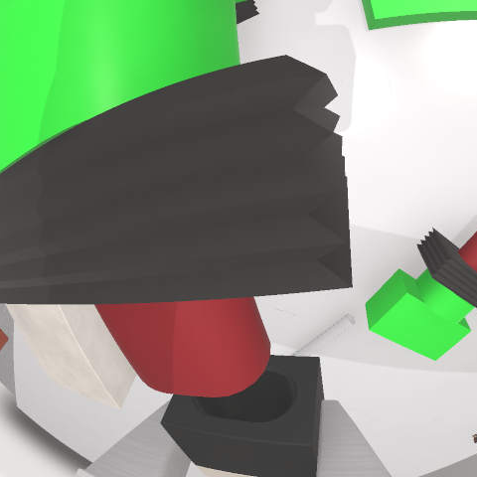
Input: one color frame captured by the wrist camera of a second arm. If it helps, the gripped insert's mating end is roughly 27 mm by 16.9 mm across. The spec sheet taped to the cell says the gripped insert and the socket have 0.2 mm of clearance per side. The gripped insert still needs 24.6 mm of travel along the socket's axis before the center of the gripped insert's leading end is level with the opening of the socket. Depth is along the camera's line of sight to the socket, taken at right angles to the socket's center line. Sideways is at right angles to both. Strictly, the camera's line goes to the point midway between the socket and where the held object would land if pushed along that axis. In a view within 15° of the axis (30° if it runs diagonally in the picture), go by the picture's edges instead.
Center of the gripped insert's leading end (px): [202, 360]
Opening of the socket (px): [241, 390]
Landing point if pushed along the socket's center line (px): [237, 431]
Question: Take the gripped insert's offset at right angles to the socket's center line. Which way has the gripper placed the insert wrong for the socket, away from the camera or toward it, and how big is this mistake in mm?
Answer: Toward the camera, 11.3 mm.
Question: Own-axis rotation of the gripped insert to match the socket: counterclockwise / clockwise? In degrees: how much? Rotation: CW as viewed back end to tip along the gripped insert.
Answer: 1 degree clockwise
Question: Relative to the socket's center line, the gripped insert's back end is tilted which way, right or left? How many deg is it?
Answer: 6 degrees left
